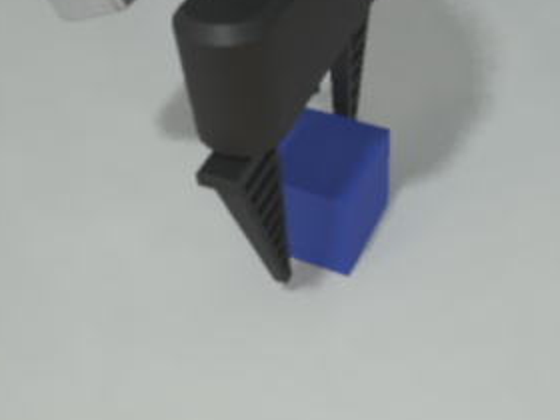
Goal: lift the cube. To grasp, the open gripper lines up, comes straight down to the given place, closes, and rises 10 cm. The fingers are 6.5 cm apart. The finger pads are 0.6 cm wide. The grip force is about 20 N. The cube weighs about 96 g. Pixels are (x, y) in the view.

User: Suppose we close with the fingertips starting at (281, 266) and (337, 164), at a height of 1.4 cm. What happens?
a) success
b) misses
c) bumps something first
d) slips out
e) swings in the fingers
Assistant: a
